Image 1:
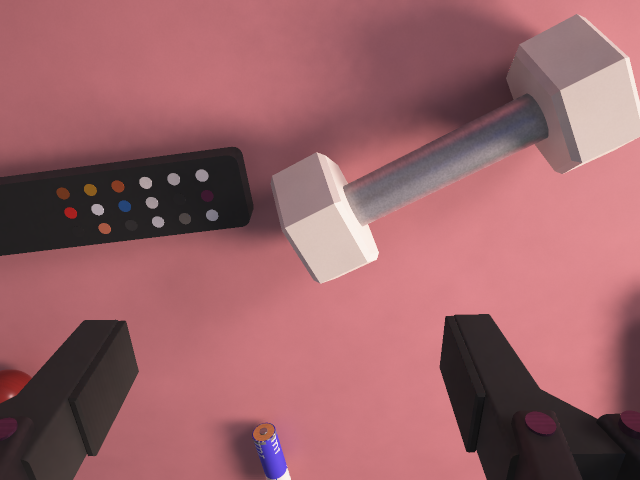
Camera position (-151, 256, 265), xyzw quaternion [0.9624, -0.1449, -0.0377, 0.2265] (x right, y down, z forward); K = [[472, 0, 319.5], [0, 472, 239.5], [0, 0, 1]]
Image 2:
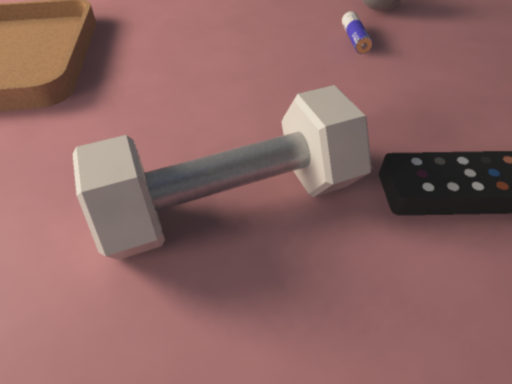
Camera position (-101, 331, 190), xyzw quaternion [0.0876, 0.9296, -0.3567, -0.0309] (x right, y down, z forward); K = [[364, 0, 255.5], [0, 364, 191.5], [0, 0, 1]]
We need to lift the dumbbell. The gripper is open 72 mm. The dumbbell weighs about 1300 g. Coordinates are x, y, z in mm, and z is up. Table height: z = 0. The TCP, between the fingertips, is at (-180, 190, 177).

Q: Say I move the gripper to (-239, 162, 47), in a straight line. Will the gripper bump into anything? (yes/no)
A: yes

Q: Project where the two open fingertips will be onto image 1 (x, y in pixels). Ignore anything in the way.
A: (146, 251) and (283, 249)
